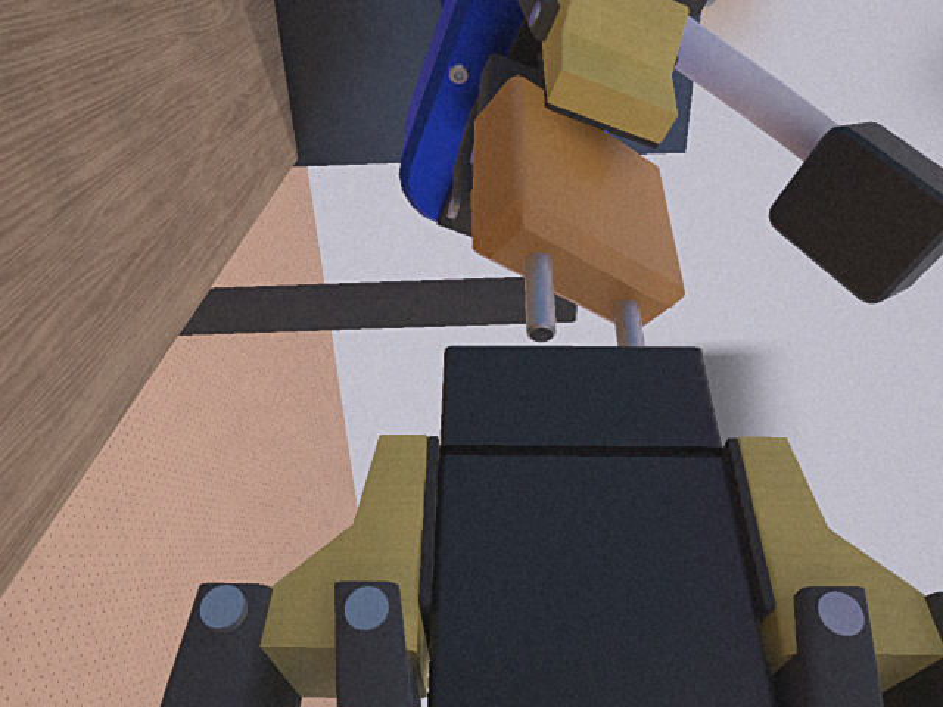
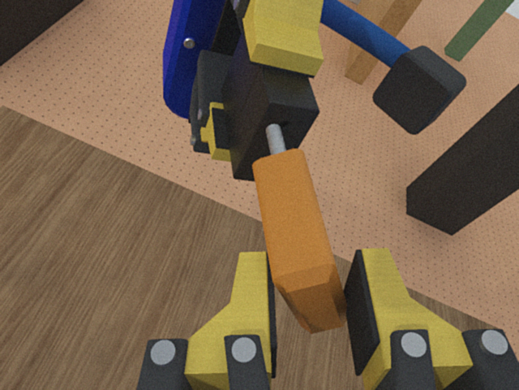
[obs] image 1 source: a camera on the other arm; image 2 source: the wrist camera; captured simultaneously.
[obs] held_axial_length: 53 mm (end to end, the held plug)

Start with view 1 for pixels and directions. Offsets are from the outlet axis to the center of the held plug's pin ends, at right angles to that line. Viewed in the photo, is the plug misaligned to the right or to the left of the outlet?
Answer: Right
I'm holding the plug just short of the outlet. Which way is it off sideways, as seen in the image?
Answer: Right.
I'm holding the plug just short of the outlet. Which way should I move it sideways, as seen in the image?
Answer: Left.
